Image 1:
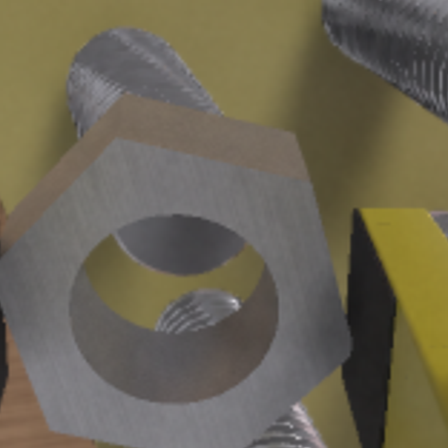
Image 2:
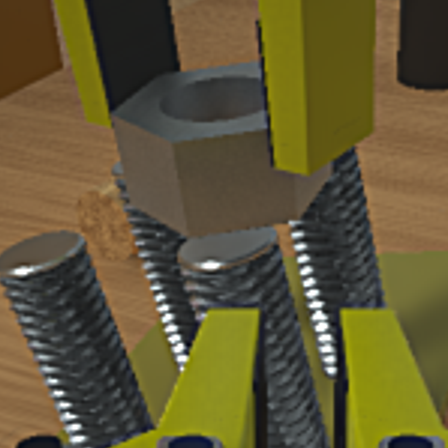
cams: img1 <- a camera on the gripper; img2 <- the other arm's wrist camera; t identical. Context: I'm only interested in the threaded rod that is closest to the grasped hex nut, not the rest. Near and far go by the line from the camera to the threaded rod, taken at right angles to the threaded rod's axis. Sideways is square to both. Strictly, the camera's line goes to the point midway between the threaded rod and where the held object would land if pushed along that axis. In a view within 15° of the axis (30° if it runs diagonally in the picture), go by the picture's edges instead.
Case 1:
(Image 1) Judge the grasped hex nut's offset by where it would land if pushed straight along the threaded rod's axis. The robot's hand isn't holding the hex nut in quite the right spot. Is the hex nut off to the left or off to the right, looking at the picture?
It's off to the left.
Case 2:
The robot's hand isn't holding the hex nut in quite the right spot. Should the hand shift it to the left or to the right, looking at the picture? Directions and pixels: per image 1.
It should shift it to the right.
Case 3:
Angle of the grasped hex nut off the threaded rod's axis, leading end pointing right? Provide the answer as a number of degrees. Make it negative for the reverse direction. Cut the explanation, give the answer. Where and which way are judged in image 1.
8.5
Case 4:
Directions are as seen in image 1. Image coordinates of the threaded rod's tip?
(187, 203)
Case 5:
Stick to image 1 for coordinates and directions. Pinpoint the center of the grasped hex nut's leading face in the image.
(174, 249)
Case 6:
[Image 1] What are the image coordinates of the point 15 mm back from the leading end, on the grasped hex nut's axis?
(174, 294)
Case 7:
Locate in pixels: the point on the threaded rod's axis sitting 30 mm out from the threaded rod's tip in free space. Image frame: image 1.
(231, 285)
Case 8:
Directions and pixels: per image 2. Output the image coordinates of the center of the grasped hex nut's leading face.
(232, 190)
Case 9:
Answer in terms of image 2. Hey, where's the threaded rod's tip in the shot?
(225, 241)
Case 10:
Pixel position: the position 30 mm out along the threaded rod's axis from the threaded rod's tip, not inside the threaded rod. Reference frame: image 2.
(188, 110)
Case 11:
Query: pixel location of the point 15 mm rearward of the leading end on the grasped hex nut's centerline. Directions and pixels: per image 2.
(222, 123)
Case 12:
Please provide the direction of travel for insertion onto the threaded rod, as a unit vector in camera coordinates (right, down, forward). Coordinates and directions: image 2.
[0.21, 0.81, 0.55]
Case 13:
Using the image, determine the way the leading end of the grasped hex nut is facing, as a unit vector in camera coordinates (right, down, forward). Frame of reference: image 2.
[0.08, 0.77, 0.63]
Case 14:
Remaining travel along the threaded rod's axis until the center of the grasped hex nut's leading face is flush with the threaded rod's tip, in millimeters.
11.5 mm
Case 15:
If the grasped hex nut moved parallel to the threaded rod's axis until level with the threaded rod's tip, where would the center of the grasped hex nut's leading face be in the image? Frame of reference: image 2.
(245, 238)
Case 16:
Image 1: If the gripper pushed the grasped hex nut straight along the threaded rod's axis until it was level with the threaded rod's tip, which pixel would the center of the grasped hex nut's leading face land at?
(161, 220)
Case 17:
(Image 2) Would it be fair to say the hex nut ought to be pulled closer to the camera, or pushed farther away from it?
pushed
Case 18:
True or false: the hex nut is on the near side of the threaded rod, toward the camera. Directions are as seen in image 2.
True
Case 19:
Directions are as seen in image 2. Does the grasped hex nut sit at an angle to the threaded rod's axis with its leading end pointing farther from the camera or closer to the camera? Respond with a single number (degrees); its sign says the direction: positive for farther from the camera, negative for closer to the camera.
6.6
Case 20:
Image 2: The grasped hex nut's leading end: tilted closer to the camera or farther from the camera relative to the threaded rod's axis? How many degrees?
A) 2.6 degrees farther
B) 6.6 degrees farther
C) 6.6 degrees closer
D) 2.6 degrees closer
B
